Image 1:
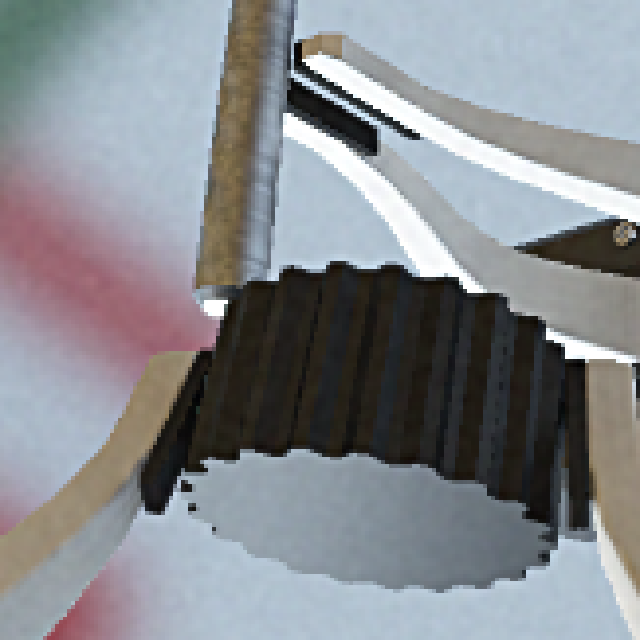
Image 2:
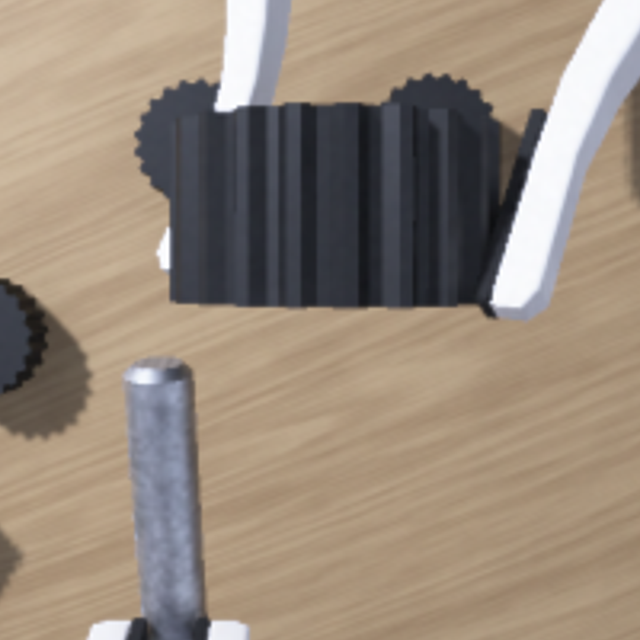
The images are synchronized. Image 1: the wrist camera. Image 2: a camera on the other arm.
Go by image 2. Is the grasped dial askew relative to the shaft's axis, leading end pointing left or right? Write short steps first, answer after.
Leading end at (335, 301)
10 mm back along its center line: (336, 208)
If it were straight, that would be at (334, 209)
The difference has a component of 3.0 px right
At about 9.32 px/mm, that's 3.0 / 9.32 = 0.3 mm
Its rear end leans asin(0.3 / 10) = 2° that way, so its leading end points left
=> left
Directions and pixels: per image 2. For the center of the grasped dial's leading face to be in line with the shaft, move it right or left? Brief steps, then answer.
Leading end at (335, 301), shaft at (157, 362)
Gap along the axis ≈ 7.9 mm
Pushed straight on, it lands at (336, 371)
Its miss has a component of 178.6 px right
Scale that way ≈ 8.92 px/mm
Offset = 178.6 / 8.92 = 20.0 mm
=> left
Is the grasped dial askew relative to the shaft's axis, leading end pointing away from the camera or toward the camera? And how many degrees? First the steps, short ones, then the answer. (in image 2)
If it were straight, the grasped dial would be seen about 77° from end-on
It's seen about 88° from end-on
Its rear end leans 88 - 77 = 11° away from the camera, so its leading end points toward the camera
=> 11 deg toward
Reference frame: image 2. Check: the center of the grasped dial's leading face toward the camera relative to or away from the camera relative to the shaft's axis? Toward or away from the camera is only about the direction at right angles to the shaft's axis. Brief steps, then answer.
Image 2: leading end at (335, 301), shaft at (157, 362)
Image 1: leading end at (393, 357), shaft at (228, 309)
Let g be the gap along the axis, d the offset away from image 2's camera, and s the offset to the right in image 2
s ≈ 20.0 mm
In image 2 it looks 5.5 mm out along the axis: 0.96 g + 0.27 d - 0.02 s = 5.5
In image 1 it looks 16.9 mm across the axis (right is positive): -0.79 d + 0.61 s = 16.9
Solving: g = 7.8 mm, d = -5.9 mm
=> toward
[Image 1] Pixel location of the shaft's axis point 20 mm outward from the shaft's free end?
(213, 483)
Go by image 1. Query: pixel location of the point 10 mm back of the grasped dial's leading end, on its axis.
(379, 445)
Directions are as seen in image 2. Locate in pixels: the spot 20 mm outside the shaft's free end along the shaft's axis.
(149, 189)
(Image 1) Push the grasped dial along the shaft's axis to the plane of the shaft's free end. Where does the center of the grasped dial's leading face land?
(396, 285)
